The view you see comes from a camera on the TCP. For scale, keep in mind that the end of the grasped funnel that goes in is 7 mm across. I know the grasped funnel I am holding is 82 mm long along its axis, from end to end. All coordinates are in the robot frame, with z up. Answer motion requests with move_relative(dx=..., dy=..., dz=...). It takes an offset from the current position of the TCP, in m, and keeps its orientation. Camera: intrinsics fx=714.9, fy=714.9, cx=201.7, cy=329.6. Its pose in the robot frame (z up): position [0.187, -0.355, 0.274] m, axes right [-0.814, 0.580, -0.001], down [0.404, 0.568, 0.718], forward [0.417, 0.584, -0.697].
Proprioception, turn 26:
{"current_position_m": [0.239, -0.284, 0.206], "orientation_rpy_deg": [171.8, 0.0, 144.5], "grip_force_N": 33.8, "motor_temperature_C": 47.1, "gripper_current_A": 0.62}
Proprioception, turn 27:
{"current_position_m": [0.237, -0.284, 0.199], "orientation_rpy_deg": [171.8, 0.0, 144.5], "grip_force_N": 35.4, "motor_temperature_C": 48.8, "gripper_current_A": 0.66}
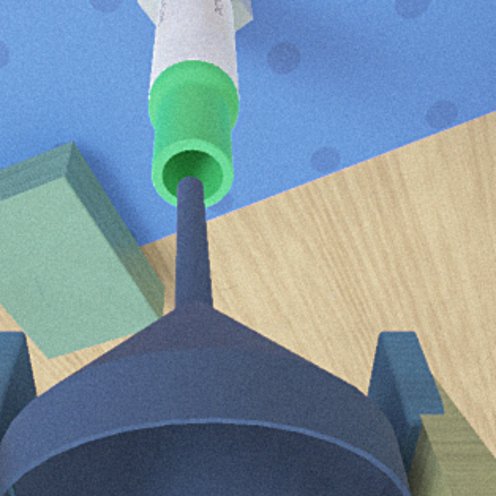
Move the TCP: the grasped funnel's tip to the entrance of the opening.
move_relative(dx=0.009, dy=0.012, dz=-0.026)

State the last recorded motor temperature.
48.8 C

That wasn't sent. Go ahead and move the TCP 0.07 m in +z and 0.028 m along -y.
move_relative(dx=0.000, dy=-0.028, dz=0.070)

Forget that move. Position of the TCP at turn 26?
[0.239, -0.284, 0.206]
